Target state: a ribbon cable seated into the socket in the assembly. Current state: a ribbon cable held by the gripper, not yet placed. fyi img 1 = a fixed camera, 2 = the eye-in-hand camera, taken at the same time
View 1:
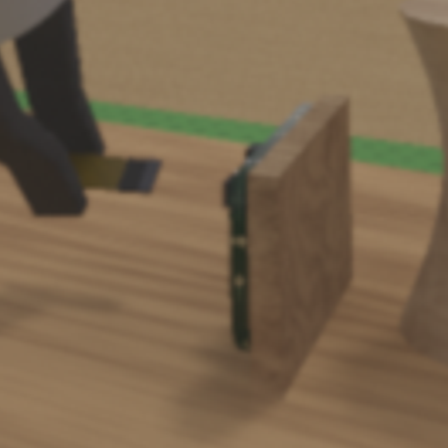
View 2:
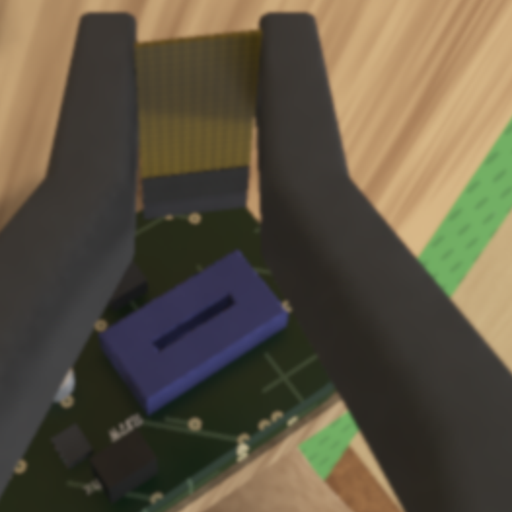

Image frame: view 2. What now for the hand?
Turn the ribbon cable 26.2 degrees anticlockwise, as seen from its back end. Then guide it straight in.

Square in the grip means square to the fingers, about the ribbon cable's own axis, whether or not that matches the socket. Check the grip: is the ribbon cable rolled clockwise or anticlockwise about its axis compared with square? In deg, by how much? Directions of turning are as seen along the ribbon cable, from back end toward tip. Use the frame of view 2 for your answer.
8.3 degrees anticlockwise

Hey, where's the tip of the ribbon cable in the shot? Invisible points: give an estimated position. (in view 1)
(156, 176)

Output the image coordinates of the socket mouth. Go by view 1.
(272, 182)

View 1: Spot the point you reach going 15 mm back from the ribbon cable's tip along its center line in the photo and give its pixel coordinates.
(105, 173)

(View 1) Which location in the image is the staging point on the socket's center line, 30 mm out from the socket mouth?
(167, 177)

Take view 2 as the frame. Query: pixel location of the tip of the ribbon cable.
(195, 209)

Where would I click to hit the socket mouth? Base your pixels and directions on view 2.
(194, 321)

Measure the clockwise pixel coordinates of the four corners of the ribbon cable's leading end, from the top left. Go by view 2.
(143, 211), (245, 199), (247, 206), (144, 219)

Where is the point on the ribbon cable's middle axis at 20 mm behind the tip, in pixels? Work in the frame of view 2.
(196, 124)

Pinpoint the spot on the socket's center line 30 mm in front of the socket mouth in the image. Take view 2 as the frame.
(195, 221)

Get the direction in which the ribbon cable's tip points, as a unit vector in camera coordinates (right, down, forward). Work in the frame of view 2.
[-0.01, 0.56, 0.83]

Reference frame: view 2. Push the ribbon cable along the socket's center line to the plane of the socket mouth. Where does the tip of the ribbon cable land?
(194, 321)

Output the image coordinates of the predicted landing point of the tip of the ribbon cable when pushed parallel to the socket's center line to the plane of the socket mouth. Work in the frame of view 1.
(272, 182)
